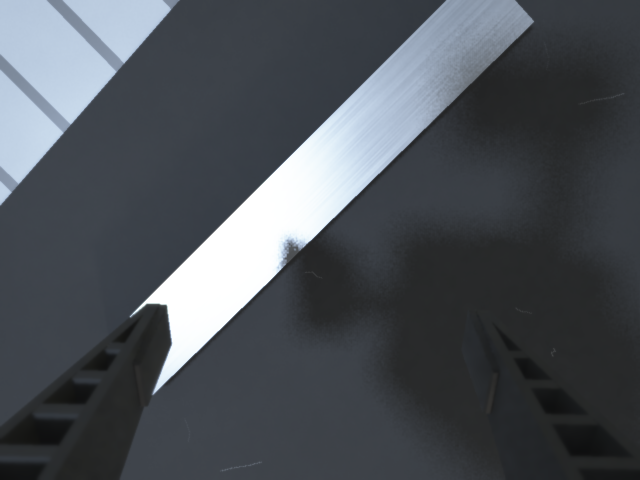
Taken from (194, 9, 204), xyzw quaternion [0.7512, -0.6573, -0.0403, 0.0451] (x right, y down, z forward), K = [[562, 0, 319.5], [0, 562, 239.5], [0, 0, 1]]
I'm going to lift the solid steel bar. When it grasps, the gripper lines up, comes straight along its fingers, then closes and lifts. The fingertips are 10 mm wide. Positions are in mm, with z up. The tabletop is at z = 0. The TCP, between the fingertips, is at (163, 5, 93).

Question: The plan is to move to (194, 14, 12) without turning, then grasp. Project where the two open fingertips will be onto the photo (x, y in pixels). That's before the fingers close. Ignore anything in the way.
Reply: (217, 167) and (394, 171)

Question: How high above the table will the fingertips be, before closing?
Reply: 12 mm

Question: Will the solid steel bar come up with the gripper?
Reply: No
